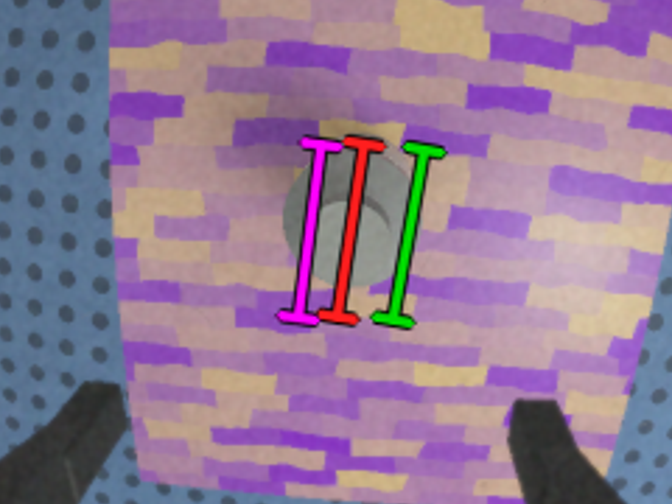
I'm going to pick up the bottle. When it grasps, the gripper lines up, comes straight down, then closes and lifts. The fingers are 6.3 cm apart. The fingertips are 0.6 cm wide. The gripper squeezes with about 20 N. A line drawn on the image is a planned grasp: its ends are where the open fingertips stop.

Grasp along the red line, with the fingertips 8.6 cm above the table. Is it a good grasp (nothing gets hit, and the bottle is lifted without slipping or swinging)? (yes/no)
yes
